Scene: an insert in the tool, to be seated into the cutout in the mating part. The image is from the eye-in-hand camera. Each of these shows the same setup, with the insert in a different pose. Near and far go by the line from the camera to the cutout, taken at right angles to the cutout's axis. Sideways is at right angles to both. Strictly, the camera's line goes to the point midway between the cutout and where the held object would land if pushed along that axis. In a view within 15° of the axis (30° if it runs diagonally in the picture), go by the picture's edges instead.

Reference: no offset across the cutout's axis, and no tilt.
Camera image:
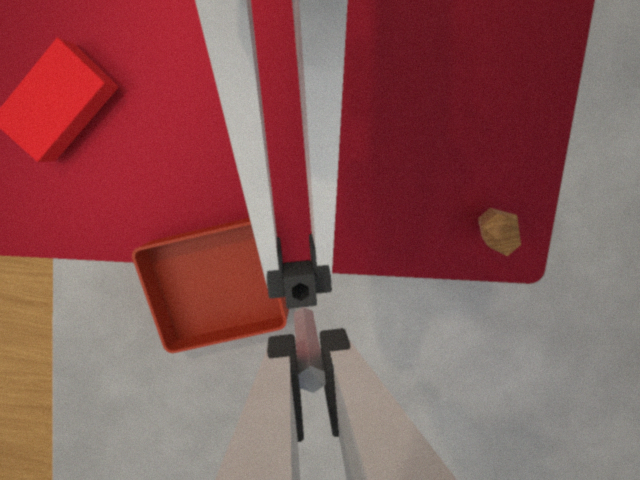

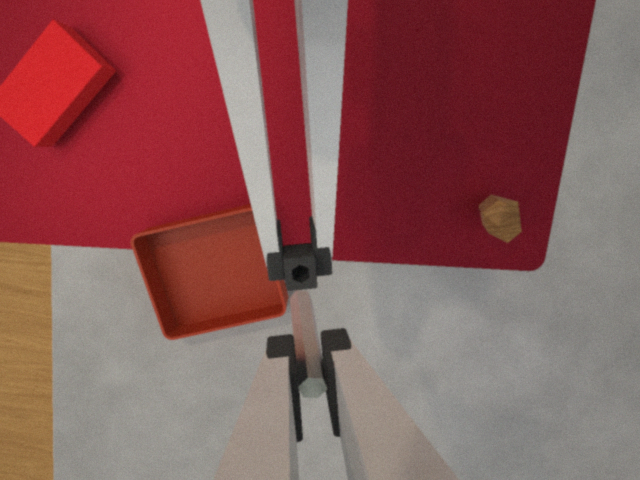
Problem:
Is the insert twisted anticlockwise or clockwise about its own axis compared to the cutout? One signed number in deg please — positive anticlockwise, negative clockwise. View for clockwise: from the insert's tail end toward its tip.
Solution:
15

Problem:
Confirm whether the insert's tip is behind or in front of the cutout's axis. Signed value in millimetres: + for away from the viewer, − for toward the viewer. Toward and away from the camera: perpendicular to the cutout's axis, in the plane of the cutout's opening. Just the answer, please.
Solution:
-0.3

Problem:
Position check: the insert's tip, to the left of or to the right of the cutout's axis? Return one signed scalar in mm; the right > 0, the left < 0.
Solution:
-1.2
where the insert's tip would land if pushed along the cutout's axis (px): (297, 273)
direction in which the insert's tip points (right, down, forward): [-0.12, -0.45, 0.89]

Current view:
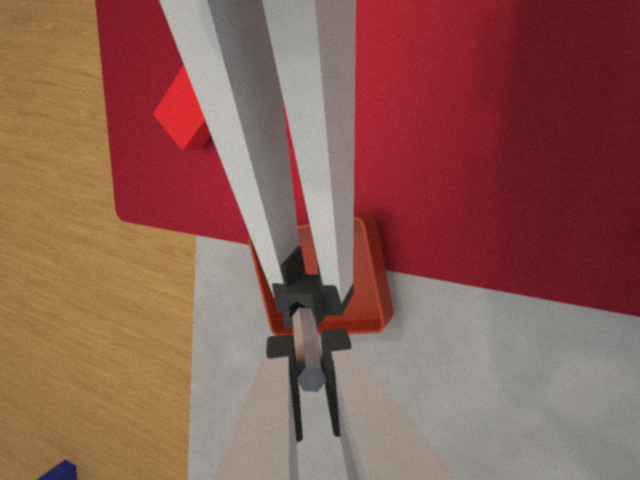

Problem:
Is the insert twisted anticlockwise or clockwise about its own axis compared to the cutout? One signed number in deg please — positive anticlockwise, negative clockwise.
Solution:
18

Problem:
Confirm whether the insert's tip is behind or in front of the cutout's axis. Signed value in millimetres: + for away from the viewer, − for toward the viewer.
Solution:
-4.3

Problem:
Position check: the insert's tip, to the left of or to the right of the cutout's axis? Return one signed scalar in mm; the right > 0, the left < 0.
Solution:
2.7
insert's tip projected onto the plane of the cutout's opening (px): (310, 309)
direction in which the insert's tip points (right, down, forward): [-0.09, -0.24, 0.97]

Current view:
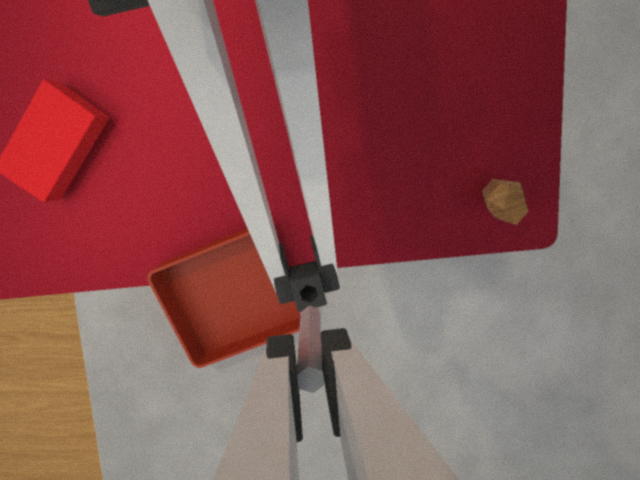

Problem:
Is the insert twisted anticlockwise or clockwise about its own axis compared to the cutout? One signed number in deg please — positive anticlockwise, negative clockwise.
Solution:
-3

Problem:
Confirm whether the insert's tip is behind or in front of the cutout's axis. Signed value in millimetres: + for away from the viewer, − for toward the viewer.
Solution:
-2.2

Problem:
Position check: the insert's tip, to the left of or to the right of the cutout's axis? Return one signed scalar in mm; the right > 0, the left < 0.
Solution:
-0.6
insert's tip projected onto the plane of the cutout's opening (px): (306, 288)
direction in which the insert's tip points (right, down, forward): [-0.03, -0.25, 0.97]

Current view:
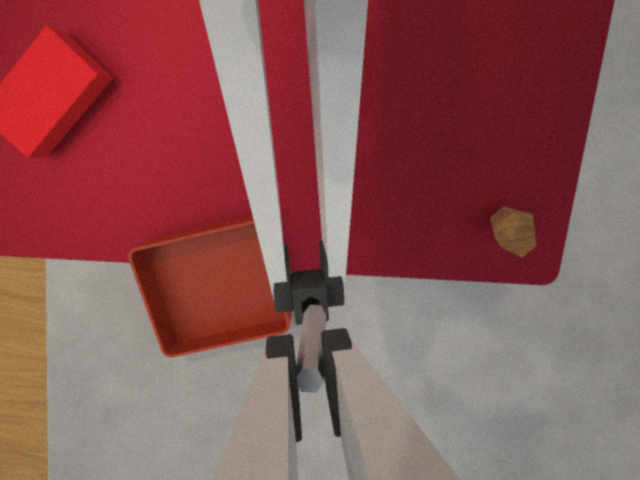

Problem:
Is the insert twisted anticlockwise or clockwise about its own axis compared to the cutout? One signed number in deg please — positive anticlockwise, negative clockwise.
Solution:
22

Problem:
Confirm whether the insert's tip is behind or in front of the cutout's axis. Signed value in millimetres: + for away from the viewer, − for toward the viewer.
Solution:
-0.9

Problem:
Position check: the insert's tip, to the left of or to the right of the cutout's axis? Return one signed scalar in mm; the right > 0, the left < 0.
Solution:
0.9
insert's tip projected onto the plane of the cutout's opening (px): (312, 303)
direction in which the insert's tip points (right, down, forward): [0.01, -0.27, 0.96]

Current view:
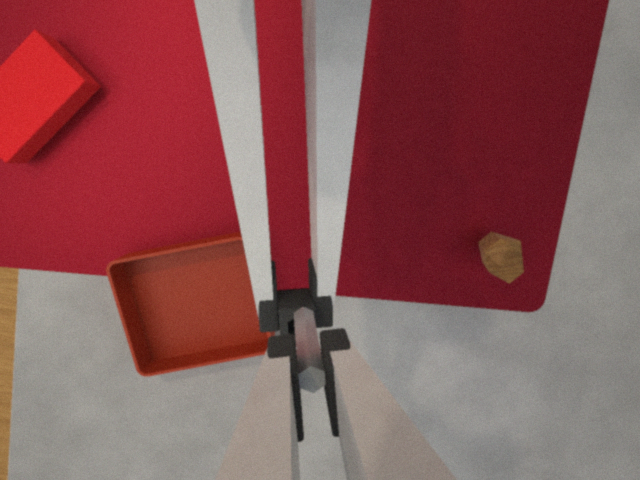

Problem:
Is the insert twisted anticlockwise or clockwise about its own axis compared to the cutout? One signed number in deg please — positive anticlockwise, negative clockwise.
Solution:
3

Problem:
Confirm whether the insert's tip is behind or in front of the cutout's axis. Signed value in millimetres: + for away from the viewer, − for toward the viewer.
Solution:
-3.2

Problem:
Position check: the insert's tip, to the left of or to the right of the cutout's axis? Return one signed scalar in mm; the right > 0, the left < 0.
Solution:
2.6
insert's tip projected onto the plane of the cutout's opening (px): (303, 316)
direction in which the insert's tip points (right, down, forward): [-0.09, -0.24, 0.97]

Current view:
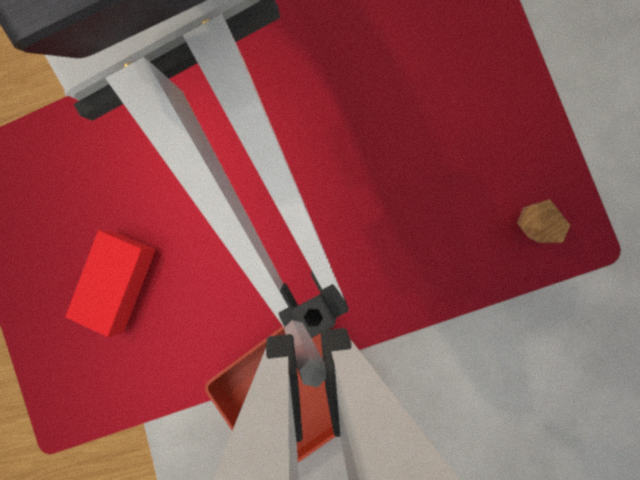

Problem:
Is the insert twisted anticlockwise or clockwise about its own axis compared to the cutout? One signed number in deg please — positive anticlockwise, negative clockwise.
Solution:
-14

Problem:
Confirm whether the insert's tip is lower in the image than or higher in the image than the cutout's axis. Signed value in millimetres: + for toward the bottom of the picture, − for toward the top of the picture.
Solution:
2.4

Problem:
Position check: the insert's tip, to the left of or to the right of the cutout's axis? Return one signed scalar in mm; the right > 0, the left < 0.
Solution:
-4.6
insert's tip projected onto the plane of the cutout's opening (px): (301, 323)
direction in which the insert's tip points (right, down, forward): [-0.18, -0.09, 0.98]

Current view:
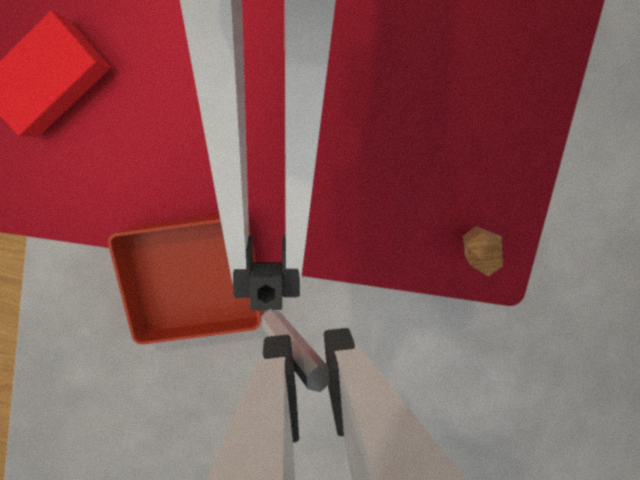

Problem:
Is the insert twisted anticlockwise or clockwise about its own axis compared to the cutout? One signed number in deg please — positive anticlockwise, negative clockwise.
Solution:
5

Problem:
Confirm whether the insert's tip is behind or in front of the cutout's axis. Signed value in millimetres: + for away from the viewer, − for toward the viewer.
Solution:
0.7

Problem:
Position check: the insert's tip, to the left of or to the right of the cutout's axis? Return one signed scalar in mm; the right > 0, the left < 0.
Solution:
2.6
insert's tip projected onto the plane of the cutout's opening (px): (272, 296)
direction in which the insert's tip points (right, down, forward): [-0.40, -0.23, 0.89]
